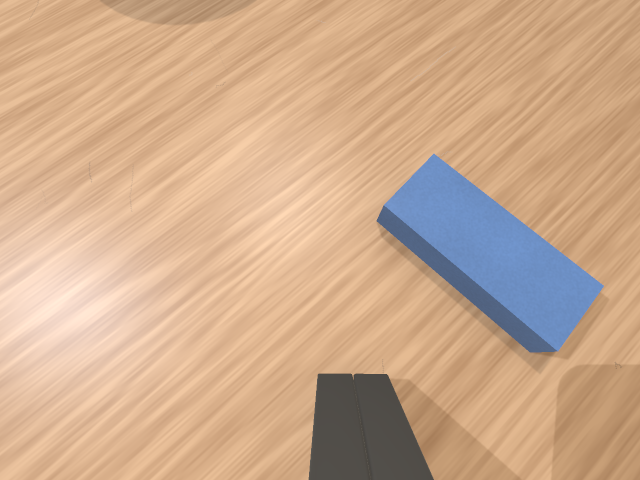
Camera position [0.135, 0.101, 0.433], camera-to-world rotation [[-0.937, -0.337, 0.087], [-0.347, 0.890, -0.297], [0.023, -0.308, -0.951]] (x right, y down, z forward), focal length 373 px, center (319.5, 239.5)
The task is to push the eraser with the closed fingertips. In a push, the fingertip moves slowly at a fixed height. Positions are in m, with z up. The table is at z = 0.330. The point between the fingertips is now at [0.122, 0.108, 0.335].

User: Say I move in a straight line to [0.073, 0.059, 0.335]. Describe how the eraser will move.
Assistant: It slides, and turns counterclockwise by about 40° (seen from above).

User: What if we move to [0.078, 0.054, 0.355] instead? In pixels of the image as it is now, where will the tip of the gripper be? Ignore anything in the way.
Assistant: [627, 246]

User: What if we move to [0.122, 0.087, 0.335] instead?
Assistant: [377, 324]
